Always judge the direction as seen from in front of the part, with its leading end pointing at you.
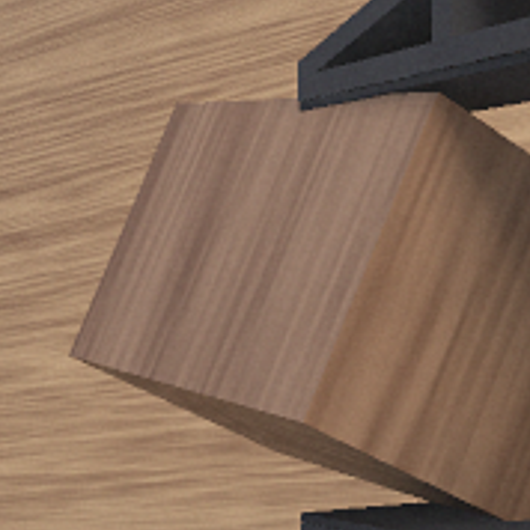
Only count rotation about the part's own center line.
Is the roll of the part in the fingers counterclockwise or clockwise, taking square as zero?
counterclockwise
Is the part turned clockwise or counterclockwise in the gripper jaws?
counterclockwise
